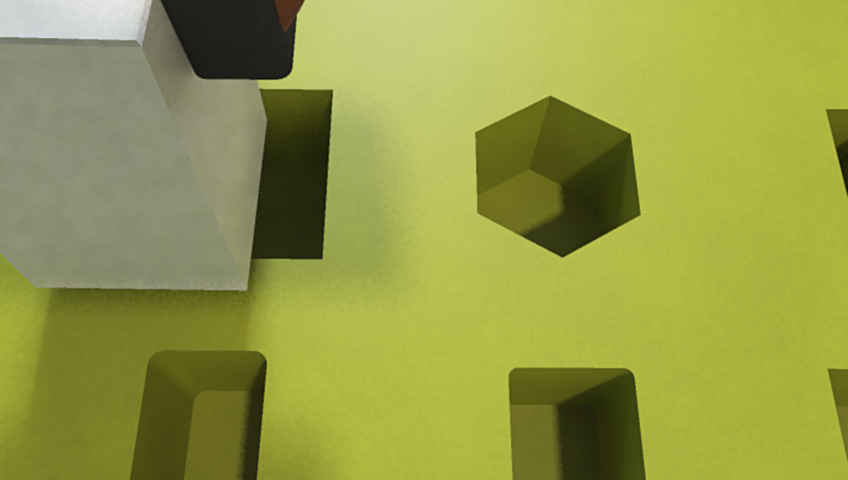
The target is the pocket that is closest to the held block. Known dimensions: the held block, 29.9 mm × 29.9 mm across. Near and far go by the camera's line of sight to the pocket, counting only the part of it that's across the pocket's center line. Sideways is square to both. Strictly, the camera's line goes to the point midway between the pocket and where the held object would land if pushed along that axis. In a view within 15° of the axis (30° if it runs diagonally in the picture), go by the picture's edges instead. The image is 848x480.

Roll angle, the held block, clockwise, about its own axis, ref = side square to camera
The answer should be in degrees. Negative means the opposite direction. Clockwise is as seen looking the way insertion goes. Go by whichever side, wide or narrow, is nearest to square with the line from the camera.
32
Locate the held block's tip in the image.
[159, 199]
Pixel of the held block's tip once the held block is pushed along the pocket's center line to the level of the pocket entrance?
[165, 208]
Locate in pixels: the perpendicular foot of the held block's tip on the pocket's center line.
[226, 159]
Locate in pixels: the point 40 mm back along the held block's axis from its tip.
[57, 12]
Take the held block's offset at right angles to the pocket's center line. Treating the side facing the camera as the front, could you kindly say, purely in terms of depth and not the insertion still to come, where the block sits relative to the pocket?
In front of it
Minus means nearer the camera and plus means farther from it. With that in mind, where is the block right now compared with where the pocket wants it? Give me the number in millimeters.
-1.3 mm
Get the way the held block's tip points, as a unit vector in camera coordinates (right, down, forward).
[-0.04, 0.46, 0.89]
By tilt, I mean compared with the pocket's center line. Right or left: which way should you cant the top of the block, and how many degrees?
Left, 2 degrees
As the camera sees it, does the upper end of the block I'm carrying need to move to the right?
No
